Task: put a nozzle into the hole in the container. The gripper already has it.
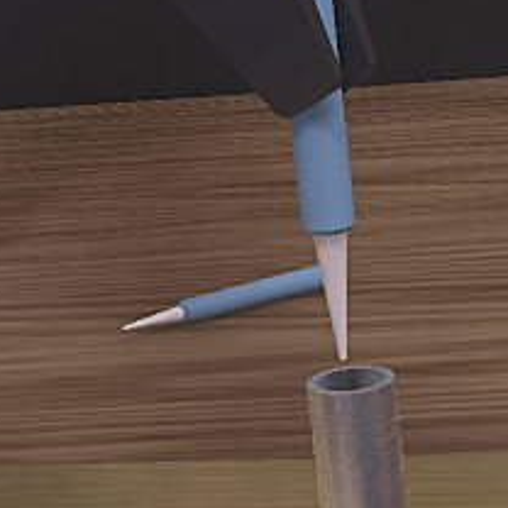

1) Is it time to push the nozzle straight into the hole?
Yes. It's lined up and straight, so guide it straight in.
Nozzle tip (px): (343, 358)
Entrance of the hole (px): (350, 379)
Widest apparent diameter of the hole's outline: 70 px
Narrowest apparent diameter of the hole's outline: 22 px
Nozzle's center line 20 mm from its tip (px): (329, 233)
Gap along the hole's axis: 0.0032 m
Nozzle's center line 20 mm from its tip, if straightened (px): (329, 233)
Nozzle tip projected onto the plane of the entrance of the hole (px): (345, 378)
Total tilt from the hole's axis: 0°
